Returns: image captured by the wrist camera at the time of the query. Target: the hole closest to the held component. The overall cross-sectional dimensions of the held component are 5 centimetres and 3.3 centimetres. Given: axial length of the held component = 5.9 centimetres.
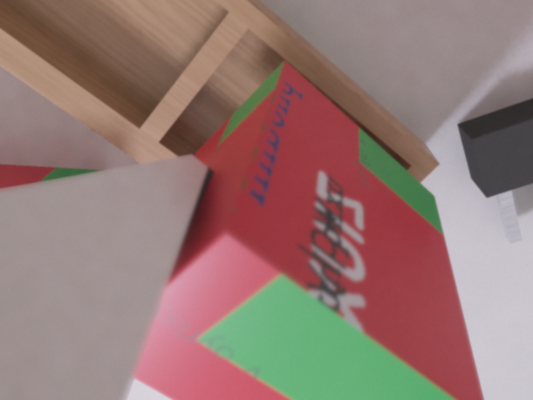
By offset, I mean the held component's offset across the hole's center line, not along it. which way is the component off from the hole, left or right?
right
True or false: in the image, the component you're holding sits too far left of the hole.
False
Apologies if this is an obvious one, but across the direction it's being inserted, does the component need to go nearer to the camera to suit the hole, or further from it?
nearer
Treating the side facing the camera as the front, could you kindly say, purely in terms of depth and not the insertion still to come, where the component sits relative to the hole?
Behind it
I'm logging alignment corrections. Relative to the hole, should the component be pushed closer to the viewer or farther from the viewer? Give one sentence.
It should be pushed closer to the viewer.
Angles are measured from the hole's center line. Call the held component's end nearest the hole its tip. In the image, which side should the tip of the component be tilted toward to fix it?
Left
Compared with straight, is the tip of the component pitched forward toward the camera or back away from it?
The tip is pitched forward toward the camera.
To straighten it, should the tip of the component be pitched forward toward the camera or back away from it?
The tip should be pitched back away from the camera.
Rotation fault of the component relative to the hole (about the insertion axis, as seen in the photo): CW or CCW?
CW
